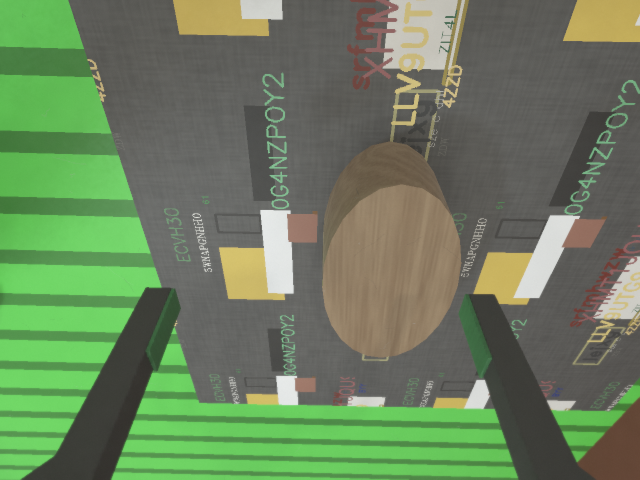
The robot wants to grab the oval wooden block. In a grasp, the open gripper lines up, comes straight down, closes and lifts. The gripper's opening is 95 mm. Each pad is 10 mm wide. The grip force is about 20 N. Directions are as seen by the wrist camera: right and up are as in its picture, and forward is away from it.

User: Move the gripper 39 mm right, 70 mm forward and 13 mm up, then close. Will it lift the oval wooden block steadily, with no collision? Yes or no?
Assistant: Yes

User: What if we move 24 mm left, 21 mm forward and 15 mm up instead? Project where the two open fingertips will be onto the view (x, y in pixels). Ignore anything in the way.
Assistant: [134, 252] and [380, 257]

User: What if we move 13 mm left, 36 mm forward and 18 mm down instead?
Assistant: [177, 328] and [400, 333]

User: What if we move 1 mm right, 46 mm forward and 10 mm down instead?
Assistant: [216, 306] and [427, 310]
